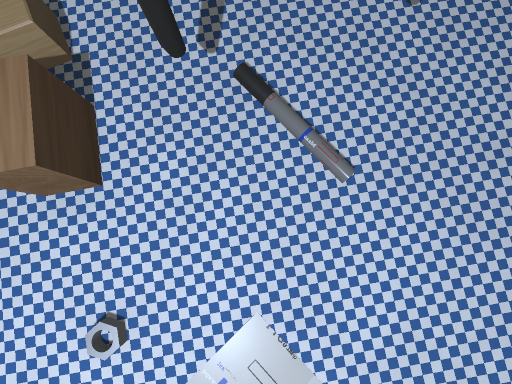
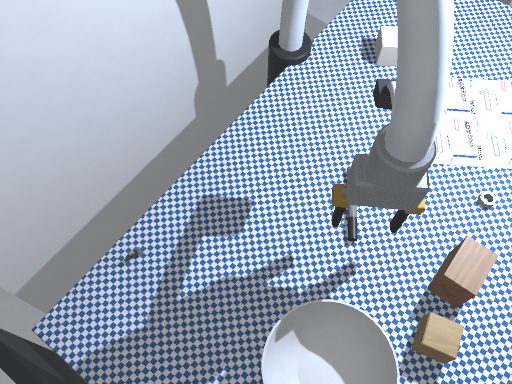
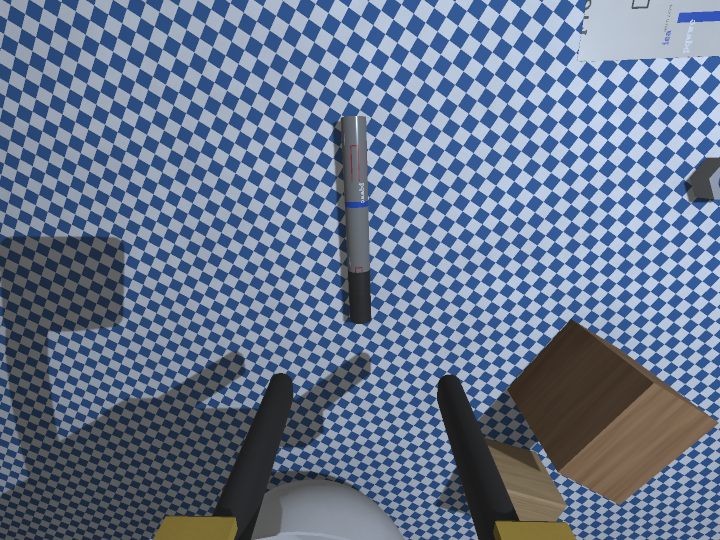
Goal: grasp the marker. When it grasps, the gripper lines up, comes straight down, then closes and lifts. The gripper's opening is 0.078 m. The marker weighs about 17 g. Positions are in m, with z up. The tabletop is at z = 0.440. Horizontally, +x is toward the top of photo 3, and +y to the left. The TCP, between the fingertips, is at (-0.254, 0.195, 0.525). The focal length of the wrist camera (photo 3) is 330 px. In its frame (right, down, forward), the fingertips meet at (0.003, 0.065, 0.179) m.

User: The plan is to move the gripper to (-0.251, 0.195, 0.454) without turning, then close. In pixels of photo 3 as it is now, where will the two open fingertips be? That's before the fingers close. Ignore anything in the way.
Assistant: (312, 323) and (417, 323)

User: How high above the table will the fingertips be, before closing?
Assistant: 0.014 m

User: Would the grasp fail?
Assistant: Yes
